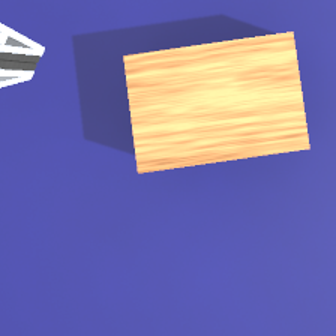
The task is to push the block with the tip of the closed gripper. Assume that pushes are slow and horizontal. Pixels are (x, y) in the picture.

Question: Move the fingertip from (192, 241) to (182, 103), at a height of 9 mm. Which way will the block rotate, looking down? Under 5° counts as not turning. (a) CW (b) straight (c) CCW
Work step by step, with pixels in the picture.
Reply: In the picture, it goes mostly up.
The center of mass is at (221, 101).
The push's line passes left of the center of mass.
Pushing up, left of the center of mass, turns it clockwise.
Answer: a
